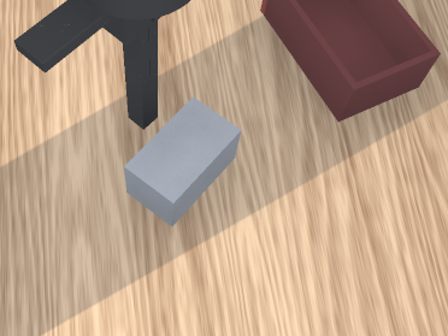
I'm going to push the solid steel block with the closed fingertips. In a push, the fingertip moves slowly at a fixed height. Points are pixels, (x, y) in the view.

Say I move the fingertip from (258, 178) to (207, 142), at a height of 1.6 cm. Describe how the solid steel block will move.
It slides, and turns counterclockwise by about 25° (seen from above).
